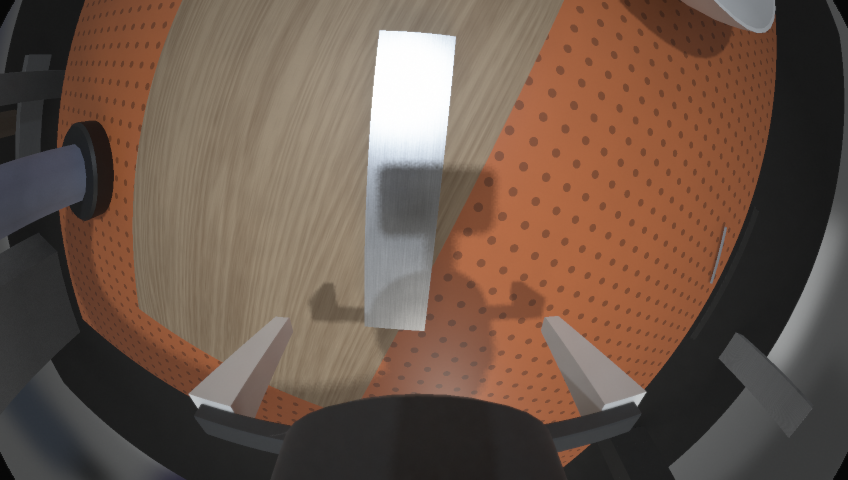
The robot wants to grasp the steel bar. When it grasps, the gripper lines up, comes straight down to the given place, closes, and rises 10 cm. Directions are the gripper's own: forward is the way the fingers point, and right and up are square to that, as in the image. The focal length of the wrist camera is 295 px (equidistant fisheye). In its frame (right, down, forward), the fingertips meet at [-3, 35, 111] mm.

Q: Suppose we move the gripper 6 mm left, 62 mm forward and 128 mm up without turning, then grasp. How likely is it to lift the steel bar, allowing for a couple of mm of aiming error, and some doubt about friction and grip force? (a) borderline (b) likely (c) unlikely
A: c

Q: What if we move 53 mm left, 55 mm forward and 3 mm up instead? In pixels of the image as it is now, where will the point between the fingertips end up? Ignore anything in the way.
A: [323, 261]

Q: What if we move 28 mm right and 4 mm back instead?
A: [490, 334]

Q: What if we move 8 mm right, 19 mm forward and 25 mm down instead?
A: [433, 345]

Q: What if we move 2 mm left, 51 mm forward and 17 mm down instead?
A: [413, 298]
